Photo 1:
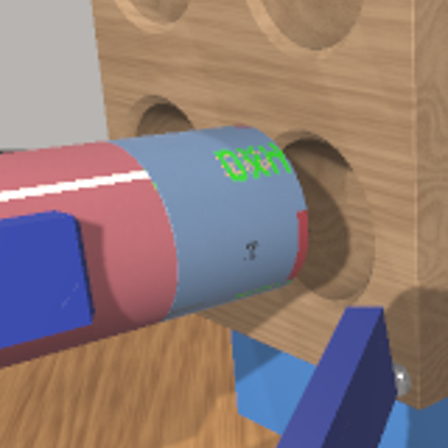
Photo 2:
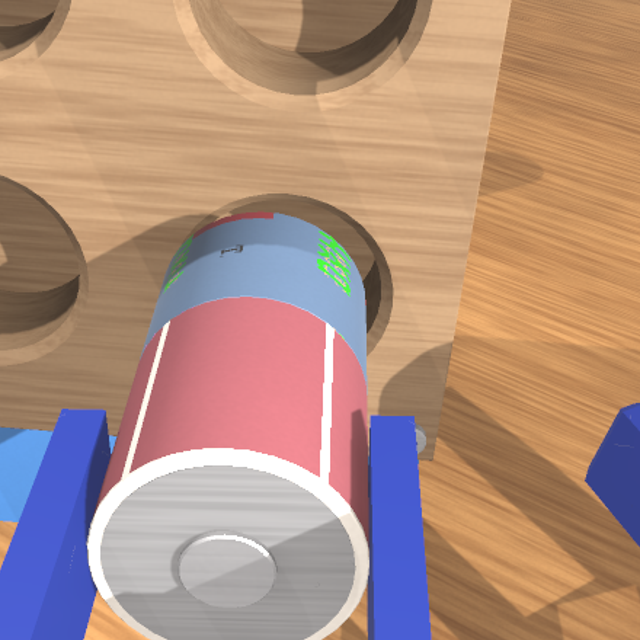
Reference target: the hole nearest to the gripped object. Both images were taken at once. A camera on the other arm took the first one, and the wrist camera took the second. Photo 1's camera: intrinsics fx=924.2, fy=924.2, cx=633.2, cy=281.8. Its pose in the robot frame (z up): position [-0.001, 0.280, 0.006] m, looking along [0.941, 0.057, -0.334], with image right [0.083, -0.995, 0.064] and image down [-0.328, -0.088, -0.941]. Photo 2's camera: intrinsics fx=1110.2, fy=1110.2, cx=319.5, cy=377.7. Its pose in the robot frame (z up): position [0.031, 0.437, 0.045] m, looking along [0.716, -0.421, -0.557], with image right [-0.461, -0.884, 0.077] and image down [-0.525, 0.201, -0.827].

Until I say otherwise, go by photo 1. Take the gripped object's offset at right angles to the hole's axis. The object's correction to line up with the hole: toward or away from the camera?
Toward
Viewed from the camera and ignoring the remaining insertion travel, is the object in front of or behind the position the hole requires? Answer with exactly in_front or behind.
behind
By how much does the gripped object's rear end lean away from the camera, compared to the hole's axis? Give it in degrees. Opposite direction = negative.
0
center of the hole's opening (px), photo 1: (311, 222)
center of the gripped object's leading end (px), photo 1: (256, 208)
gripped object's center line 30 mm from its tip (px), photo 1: (103, 239)
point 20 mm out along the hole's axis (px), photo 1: (224, 243)
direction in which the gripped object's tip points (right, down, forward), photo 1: [0.56, -0.24, 0.79]
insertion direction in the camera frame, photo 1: [0.56, -0.24, 0.79]
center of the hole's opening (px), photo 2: (281, 296)
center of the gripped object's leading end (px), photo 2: (264, 303)
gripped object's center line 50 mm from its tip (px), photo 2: (236, 504)
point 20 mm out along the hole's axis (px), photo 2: (274, 359)
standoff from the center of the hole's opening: 11.0 mm
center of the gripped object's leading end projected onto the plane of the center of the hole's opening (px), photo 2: (268, 271)
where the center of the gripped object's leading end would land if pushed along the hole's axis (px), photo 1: (302, 198)
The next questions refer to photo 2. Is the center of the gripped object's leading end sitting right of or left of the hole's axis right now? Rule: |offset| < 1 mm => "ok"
left
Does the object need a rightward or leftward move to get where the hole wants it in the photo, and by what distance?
Rightward, 2.7 mm
